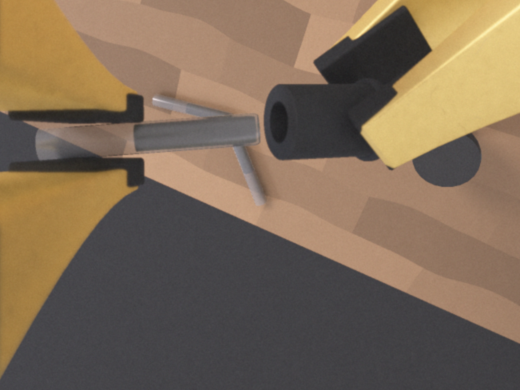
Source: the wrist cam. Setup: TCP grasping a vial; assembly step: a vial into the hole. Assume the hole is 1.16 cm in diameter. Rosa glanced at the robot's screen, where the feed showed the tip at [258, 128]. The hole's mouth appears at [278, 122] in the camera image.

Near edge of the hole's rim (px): [288, 121]
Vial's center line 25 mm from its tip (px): [161, 136]
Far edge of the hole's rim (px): [269, 122]
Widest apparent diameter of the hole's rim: 42 px
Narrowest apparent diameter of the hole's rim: 18 px
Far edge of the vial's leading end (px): [257, 128]
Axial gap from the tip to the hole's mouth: 8.9 mm
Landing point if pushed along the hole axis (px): [289, 127]
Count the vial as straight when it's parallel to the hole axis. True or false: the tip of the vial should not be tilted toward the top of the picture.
True
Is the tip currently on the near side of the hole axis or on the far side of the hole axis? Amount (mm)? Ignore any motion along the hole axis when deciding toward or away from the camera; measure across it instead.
Near side, 6.7 mm
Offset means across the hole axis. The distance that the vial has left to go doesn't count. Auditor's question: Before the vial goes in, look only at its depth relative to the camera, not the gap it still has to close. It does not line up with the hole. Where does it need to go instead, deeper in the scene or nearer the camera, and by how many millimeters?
Deeper in the scene, 6.7 mm
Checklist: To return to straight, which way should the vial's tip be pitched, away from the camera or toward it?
The tip should be pitched 19° away from the camera.
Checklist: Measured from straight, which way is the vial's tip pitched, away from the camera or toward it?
The tip is pitched 19° toward the camera.
